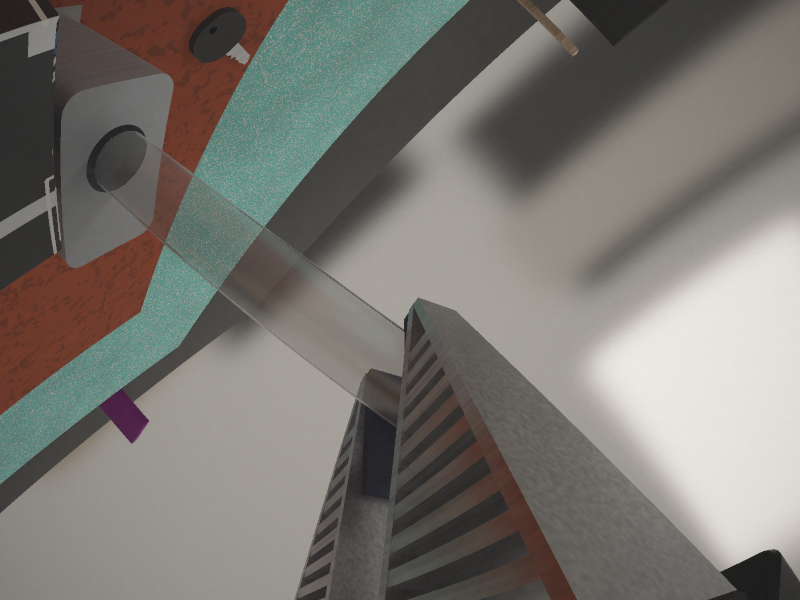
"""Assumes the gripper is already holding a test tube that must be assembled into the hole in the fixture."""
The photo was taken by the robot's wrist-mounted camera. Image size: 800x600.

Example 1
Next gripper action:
It's lined up and straight, so push it straight in.
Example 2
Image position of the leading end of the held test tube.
[119, 158]
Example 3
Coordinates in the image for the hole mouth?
[117, 159]
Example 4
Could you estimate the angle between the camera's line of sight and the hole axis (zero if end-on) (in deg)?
46 deg
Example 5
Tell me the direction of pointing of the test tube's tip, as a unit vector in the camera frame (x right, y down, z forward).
[-0.81, -0.58, 0.07]
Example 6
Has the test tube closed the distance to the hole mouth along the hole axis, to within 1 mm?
Yes
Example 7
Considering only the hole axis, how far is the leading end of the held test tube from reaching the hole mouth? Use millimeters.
0.2 mm
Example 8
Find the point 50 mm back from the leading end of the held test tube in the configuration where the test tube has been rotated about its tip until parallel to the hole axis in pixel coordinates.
[265, 278]
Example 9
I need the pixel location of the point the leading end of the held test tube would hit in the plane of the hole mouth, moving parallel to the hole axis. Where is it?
[118, 158]
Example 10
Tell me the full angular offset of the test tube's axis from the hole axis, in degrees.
0 deg
